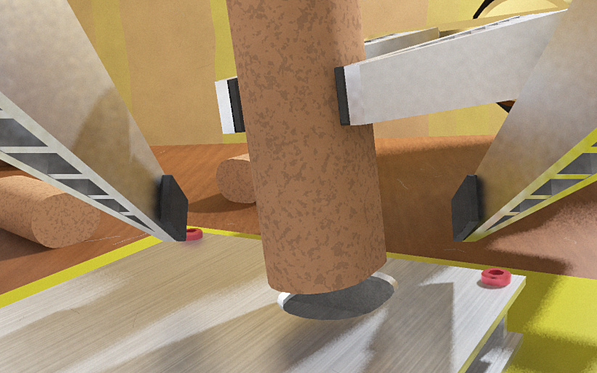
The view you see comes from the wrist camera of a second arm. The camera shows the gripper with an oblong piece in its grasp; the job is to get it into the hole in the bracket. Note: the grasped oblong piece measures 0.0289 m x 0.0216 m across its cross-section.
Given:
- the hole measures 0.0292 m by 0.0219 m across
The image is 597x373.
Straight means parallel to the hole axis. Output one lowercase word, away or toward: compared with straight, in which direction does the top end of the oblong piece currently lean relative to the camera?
away
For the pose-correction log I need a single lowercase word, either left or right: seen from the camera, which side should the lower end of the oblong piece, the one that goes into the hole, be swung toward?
left
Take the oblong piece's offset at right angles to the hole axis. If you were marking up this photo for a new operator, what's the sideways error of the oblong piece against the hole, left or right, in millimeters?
Left, 2 mm
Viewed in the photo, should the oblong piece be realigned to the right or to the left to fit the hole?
Right
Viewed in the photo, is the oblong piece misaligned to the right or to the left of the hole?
Left
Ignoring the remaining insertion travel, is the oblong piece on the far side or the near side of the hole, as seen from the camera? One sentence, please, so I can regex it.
It is on the near side.
